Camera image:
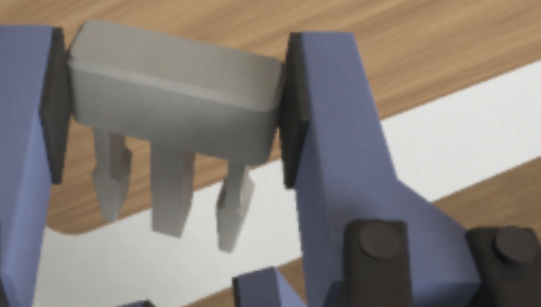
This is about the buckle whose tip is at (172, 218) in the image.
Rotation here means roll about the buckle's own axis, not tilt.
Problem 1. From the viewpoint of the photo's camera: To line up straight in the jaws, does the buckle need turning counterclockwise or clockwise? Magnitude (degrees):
counterclockwise, 16 degrees
